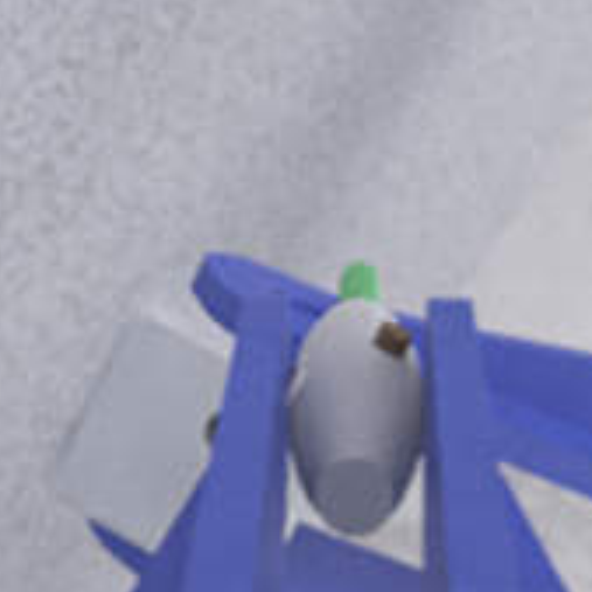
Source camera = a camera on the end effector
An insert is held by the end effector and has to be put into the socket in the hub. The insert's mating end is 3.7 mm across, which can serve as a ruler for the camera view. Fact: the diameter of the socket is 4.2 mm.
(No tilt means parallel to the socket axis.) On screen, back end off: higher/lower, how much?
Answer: Lower, 9°

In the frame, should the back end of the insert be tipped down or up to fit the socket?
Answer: up

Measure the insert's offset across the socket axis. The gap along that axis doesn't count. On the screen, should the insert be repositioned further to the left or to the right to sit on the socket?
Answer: It should be repositioned further to the left.

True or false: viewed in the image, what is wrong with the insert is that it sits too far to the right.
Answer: True

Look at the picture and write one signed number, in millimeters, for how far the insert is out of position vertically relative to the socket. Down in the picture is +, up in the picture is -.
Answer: -14.9 mm

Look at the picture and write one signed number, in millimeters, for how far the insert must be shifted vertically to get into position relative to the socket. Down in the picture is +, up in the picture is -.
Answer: +14.9 mm
